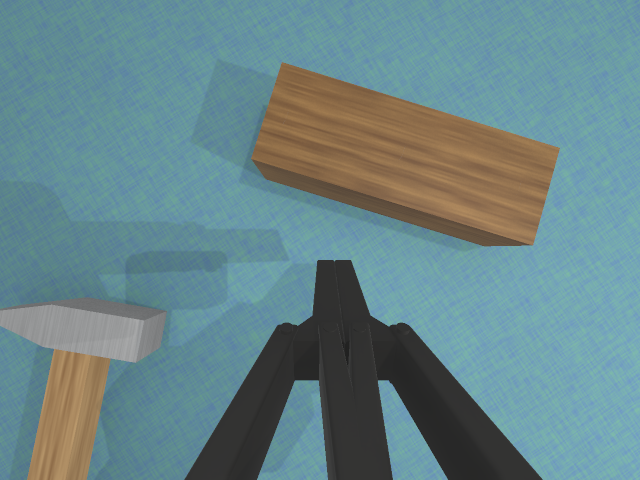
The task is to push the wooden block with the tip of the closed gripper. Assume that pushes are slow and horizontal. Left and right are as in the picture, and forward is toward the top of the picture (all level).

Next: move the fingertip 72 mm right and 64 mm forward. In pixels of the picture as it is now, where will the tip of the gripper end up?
(460, 161)

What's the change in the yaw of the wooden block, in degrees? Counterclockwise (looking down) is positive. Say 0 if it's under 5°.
29
